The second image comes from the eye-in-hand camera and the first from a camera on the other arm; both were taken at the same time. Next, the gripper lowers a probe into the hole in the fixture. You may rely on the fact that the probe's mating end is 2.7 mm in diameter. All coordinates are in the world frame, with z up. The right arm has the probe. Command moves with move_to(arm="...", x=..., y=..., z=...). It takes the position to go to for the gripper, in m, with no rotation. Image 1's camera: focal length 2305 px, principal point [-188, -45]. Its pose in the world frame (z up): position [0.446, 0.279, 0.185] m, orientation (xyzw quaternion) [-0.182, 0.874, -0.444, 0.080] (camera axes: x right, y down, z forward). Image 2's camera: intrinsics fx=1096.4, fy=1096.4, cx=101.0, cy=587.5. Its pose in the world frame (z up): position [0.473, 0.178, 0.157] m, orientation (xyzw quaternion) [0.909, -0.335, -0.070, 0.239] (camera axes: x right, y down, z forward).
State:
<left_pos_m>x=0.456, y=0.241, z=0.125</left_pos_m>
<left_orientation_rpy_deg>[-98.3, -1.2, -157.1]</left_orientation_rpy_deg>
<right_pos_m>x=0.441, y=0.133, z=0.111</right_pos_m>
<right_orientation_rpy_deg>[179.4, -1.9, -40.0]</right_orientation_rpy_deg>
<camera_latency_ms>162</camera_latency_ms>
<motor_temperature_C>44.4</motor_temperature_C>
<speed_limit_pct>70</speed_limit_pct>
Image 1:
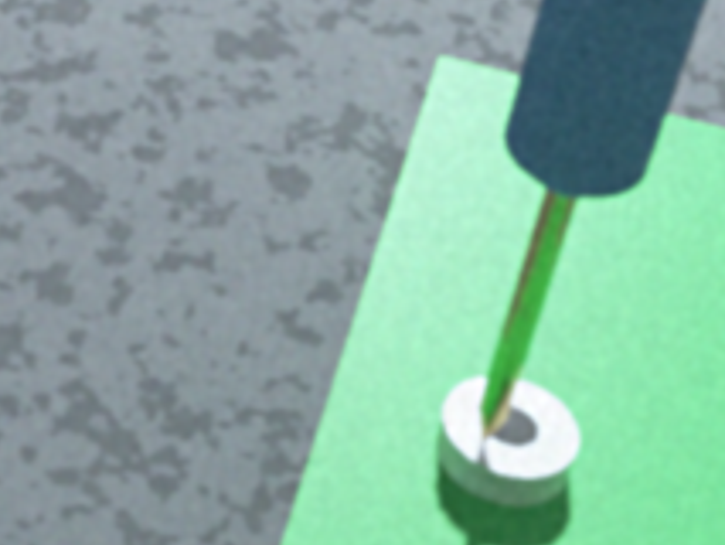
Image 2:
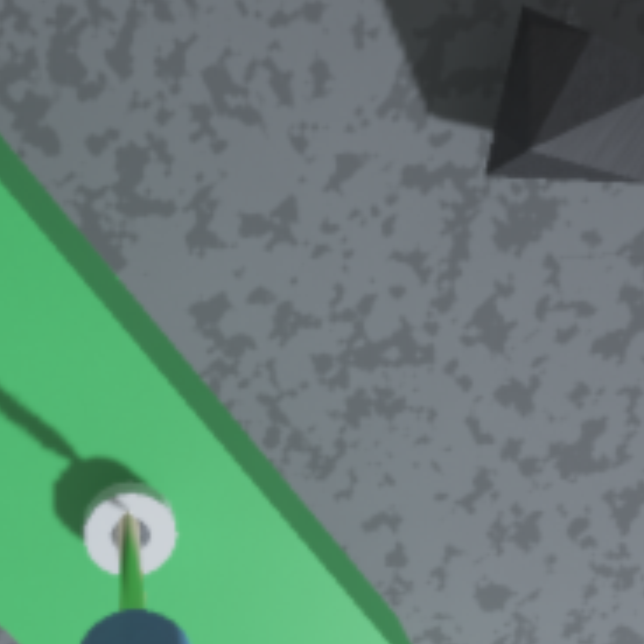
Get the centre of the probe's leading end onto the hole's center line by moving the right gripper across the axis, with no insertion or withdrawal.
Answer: move_to(arm="right", x=0.439, y=0.130, z=0.111)
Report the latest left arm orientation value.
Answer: [-98.3, -1.2, -157.1]
